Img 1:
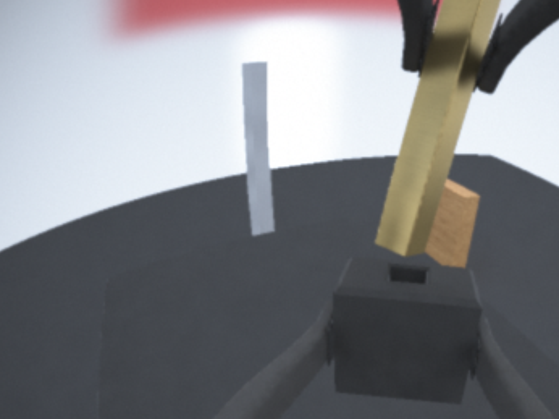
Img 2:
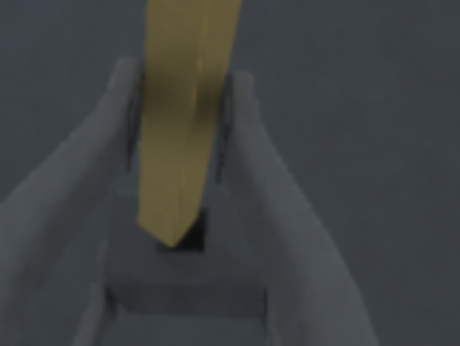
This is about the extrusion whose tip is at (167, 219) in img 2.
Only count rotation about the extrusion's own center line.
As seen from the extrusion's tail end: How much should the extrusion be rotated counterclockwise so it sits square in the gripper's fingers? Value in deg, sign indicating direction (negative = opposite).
29.4

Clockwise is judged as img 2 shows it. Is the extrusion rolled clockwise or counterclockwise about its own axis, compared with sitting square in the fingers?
clockwise

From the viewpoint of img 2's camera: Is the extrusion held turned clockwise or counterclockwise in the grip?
clockwise

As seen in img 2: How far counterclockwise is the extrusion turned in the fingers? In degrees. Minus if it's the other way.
-29.4
